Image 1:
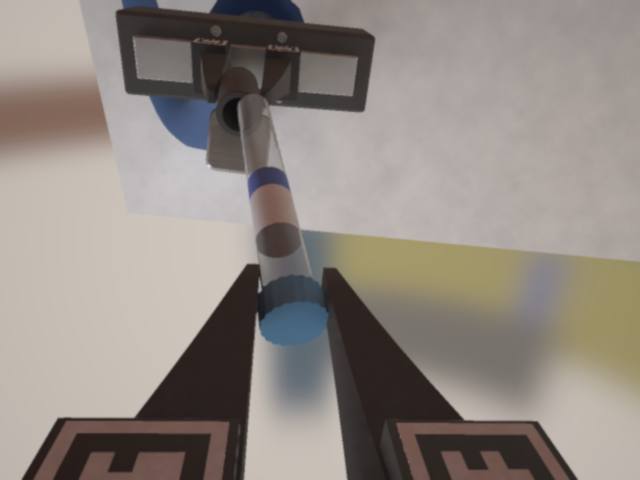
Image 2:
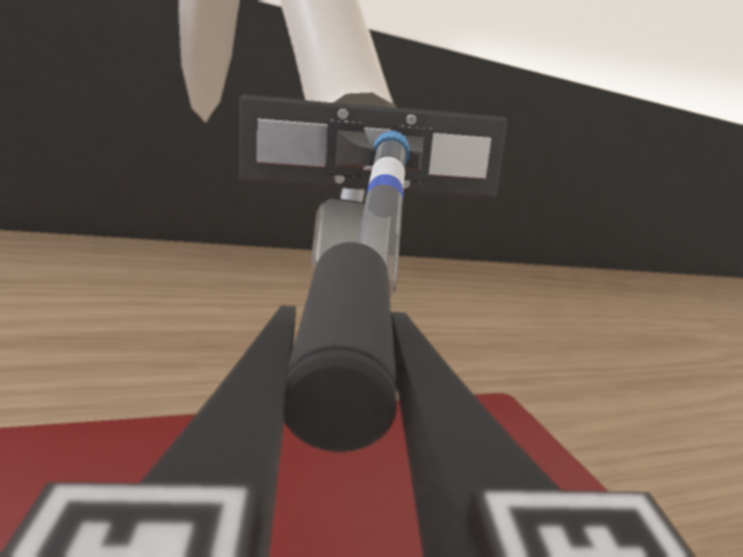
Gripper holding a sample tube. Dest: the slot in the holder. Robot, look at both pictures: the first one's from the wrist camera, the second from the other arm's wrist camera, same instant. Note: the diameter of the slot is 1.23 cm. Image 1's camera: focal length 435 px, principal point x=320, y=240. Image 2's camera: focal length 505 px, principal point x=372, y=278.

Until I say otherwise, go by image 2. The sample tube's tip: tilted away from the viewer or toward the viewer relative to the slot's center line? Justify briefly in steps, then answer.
Tip at x=371, y=288
50 mm back along its center line: x=384, y=198
If it were straight, that would be at x=372, y=223
The difference has a component of 26.5 px toward the viewer
At about 3.06 px/mm, that's 26.5 / 3.06 = 8.7 mm
Its back end leans asin(8.7 / 50) = 10° that way, so its tip points away from the viewer
=> Away
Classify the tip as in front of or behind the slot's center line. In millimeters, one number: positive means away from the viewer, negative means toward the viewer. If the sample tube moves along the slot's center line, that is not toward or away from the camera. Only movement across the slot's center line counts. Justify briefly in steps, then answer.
Tip at x=371, y=288, slot at x=351, y=276
Gap along the axis ≈ 1.0 mm
Pushed straight in, it lands at x=371, y=290
Its miss has a component of 13.0 px away from the viewer
Scale that way ≈ 4.02 px/mm
Offset = 13.0 / 4.02 = 3.2 mm
=> 3.2
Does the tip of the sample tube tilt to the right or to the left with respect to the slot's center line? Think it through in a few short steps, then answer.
Tip at x=371, y=288
50 mm back along its center line: x=384, y=198
If it were straight, that would be at x=372, y=223
The difference has a component of 10.8 px to the right
At about 3.15 px/mm, that's 10.8 / 3.15 = 3.4 mm
Its back end leans asin(3.4 / 50) = 4° that way, so its tip points to the left
=> Left
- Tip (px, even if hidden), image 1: x=253, y=108
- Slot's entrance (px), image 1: x=239, y=114
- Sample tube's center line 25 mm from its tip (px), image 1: x=260, y=143
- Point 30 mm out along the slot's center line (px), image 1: x=239, y=142
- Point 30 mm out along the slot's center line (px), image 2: x=355, y=233
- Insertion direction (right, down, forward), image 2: [0.00, 0.40, -0.92]
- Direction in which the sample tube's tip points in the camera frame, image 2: [-0.08, 0.55, -0.83]
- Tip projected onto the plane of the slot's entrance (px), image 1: x=253, y=107
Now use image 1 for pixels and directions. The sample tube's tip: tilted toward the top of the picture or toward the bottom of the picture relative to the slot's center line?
Up
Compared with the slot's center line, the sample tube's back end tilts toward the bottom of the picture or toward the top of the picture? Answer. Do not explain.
Down
